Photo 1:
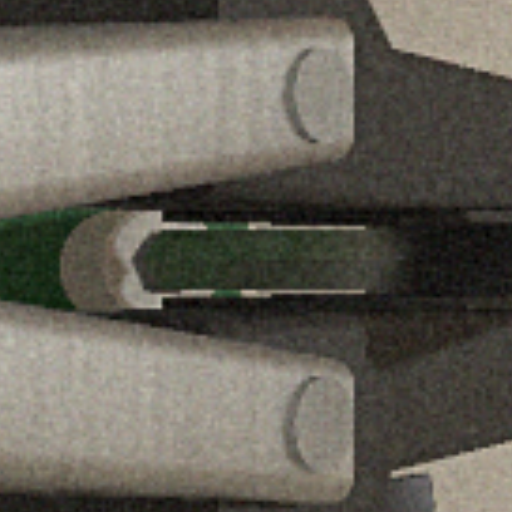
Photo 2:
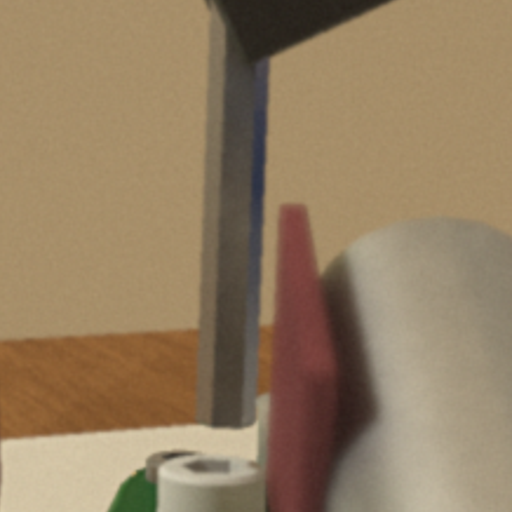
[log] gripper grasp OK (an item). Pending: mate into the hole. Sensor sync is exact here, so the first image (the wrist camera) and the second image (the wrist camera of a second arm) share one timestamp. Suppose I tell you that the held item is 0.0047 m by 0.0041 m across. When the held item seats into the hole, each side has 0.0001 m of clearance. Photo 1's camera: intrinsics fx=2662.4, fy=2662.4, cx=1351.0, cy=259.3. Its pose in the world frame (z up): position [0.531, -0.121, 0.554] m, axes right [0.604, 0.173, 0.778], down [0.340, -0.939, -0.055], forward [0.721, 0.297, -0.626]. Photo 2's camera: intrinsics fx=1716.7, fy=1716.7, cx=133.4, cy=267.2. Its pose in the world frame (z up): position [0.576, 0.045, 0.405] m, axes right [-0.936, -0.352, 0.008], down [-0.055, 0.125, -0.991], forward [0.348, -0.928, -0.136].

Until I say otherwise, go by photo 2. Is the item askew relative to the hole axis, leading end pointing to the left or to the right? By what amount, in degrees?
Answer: Left, 1°
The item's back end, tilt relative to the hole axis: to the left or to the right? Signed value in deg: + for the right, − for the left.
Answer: 1
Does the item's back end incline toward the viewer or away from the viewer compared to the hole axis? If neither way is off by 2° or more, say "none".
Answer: Away
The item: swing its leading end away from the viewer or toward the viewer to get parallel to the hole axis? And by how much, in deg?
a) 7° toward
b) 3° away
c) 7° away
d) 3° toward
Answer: b
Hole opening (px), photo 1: (164, 263)
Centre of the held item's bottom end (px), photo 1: (174, 259)
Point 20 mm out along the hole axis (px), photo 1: (316, 247)
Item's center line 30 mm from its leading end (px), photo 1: (405, 259)
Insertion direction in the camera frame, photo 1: [-0.78, 0.05, 0.63]
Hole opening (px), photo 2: (212, 466)
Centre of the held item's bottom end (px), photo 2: (225, 425)
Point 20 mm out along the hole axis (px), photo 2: (215, 211)
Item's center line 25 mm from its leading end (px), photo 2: (237, 102)
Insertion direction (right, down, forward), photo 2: [-0.01, 0.99, 0.14]
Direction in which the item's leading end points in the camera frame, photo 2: [-0.03, 1.00, 0.08]
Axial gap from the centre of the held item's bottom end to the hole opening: 3.3 mm
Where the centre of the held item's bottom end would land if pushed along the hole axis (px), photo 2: (224, 466)
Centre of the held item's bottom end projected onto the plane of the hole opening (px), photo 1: (151, 262)
